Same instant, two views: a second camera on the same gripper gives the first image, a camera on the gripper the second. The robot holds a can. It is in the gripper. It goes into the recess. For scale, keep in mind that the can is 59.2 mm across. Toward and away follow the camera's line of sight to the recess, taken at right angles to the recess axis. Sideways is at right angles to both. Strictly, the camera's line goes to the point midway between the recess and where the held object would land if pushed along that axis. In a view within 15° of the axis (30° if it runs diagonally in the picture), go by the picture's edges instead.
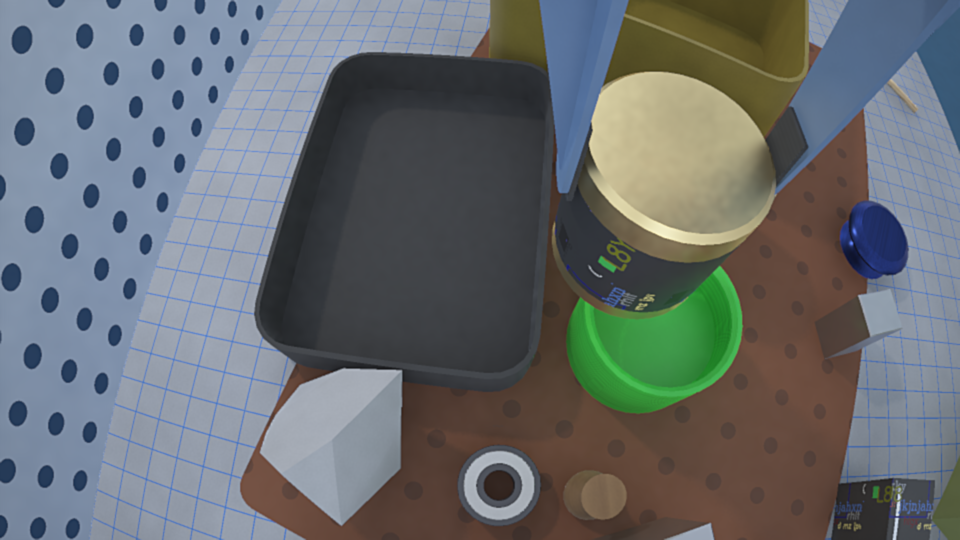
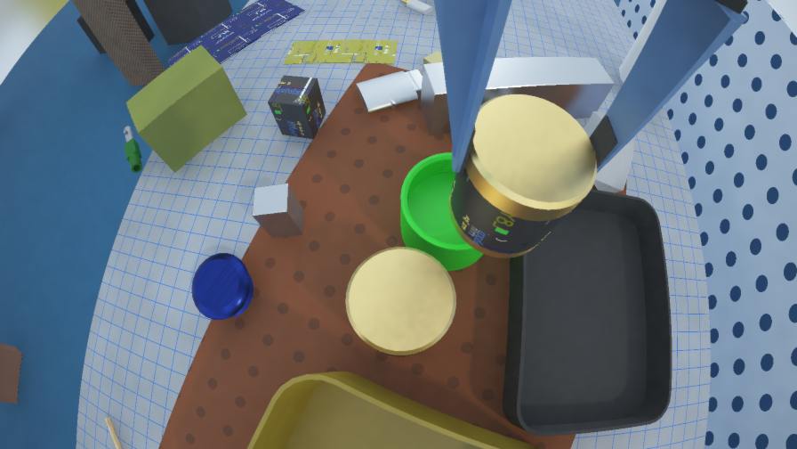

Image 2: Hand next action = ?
Shift the can 0.0273 m to the left and 0.0077 m away from the viewer. Then push it straight in.
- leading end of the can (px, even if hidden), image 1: (628, 246)
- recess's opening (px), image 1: (667, 312)
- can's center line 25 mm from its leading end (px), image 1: (646, 214)
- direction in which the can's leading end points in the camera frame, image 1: [0.00, 0.39, 0.92]
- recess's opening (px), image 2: (455, 197)
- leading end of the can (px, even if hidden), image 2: (499, 209)
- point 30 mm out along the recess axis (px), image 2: (462, 173)
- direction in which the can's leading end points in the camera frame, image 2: [0.00, 0.39, 0.92]
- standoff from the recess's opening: 0.0225 m
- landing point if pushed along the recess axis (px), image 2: (490, 224)
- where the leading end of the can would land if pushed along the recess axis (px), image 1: (614, 269)
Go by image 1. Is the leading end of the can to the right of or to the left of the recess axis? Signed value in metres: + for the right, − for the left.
-0.0211
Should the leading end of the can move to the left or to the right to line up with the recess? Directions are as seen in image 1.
right
